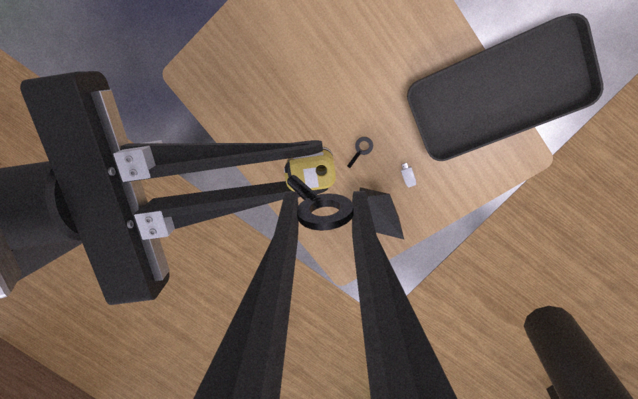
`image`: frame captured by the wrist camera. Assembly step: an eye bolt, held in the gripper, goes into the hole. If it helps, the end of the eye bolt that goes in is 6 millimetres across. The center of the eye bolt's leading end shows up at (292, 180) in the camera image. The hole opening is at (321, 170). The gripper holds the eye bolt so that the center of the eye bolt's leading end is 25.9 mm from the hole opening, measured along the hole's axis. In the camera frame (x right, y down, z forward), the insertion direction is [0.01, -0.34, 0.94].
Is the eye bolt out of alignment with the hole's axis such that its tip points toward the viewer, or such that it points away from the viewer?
Toward
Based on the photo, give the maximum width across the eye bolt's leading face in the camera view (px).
12 px
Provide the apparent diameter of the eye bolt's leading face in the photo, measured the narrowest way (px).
10 px
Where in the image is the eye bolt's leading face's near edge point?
(293, 174)
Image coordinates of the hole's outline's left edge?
(315, 169)
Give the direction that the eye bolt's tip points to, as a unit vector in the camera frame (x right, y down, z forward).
[-0.45, -0.40, 0.80]
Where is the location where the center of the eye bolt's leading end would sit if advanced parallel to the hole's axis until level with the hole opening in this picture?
(295, 166)
